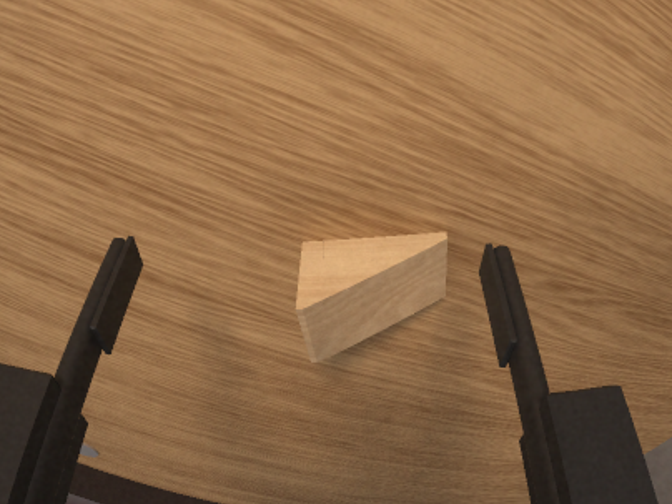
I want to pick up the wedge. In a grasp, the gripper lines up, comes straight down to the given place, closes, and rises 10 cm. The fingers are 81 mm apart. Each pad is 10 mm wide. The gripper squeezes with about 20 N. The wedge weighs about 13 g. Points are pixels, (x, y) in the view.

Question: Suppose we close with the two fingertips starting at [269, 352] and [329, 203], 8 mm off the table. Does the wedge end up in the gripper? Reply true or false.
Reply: false
